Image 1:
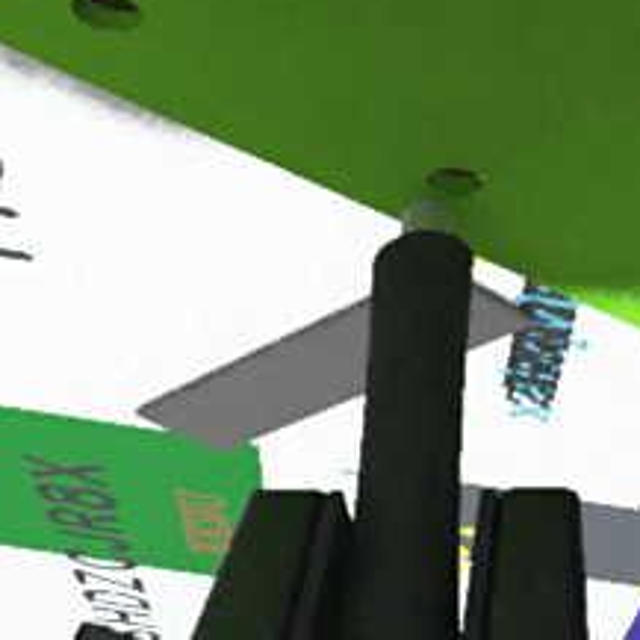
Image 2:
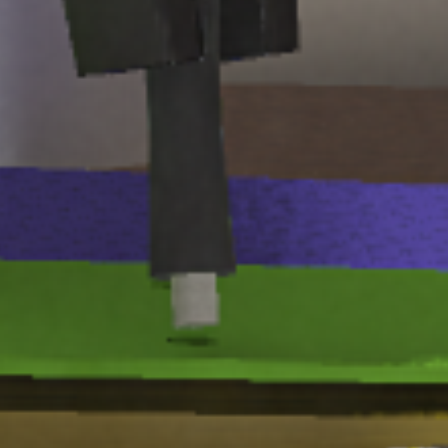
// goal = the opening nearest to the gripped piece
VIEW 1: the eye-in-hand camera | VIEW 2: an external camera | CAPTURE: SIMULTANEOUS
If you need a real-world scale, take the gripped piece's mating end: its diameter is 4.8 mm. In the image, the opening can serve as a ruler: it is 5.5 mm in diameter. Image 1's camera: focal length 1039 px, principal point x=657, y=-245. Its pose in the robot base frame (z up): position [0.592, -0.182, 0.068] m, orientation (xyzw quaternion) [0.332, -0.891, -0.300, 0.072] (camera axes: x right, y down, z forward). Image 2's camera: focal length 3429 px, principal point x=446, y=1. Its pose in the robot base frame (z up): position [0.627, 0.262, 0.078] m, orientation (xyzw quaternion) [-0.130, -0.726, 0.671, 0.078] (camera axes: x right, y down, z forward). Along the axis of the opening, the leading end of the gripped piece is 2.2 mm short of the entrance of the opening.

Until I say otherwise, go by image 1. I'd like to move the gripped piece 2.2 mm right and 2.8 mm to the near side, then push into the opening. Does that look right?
No. Swing the gripped piece's rear end 5.1° left and 14.3° to the far side, pivoting on its tip. Then make that move, and guide it straight in.
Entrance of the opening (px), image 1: x=455, y=182
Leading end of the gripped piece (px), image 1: x=426, y=216
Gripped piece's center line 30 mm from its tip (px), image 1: x=403, y=564
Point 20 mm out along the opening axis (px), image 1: x=420, y=412
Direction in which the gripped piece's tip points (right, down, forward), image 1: [-0.14, -0.46, 0.88]
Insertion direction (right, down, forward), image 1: [0.00, -0.65, 0.76]
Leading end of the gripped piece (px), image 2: x=195, y=325
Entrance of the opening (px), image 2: x=193, y=340
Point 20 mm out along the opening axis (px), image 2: x=201, y=155
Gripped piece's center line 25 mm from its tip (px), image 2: x=183, y=92
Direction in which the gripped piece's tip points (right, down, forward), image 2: [0.07, 0.98, -0.17]
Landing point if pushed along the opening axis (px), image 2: x=194, y=346
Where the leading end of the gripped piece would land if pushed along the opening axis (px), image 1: x=430, y=194
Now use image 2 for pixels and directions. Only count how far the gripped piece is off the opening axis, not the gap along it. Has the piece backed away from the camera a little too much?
No
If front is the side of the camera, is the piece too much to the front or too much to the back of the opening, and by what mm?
Too much to the front, 3.6 mm.
